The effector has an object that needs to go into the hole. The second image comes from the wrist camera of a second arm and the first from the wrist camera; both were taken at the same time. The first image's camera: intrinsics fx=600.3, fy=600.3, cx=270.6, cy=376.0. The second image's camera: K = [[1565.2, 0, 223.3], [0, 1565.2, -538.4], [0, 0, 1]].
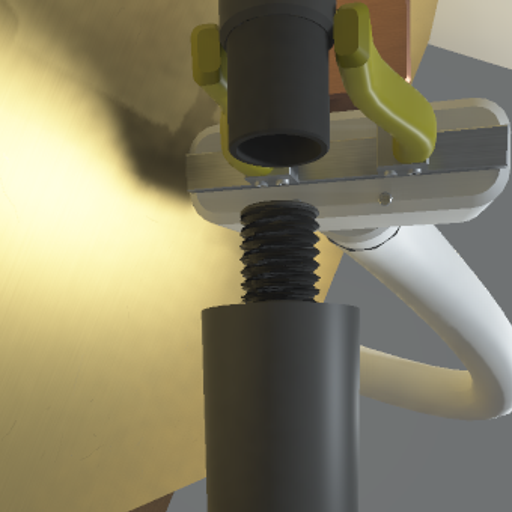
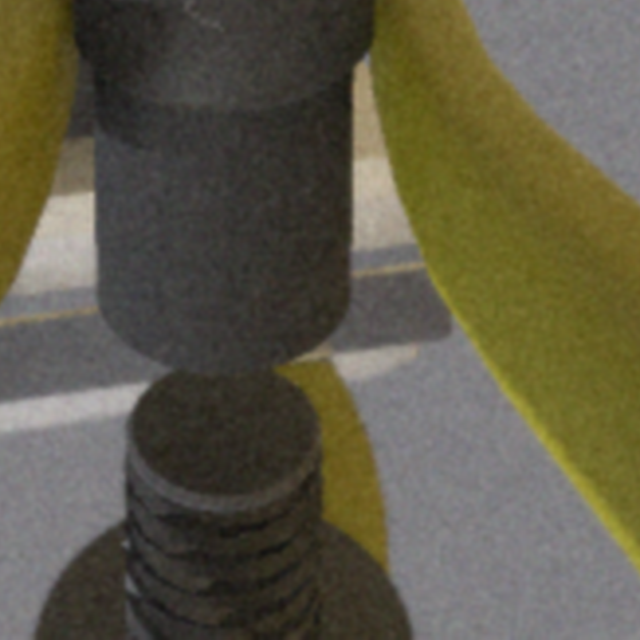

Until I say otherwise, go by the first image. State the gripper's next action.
It's lined up and straight, so push it straight in.
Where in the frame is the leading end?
(279, 210)
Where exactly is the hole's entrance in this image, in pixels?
(278, 151)
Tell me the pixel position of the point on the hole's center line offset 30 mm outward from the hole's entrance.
(280, 304)
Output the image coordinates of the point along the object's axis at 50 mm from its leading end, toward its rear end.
(282, 466)
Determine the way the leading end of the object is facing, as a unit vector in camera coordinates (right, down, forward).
[-0.01, -1.00, -0.01]
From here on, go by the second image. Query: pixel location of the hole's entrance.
(223, 287)
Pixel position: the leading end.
(223, 423)
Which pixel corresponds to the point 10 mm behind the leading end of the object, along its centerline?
(223, 537)
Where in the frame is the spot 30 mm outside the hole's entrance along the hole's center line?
(223, 631)
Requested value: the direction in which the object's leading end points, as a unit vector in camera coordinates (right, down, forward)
[0.00, -0.99, -0.14]
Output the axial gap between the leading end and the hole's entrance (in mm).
11.6 mm
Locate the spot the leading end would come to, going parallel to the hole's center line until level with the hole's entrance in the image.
(223, 287)
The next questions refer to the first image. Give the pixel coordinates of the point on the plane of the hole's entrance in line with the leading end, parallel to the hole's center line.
(278, 151)
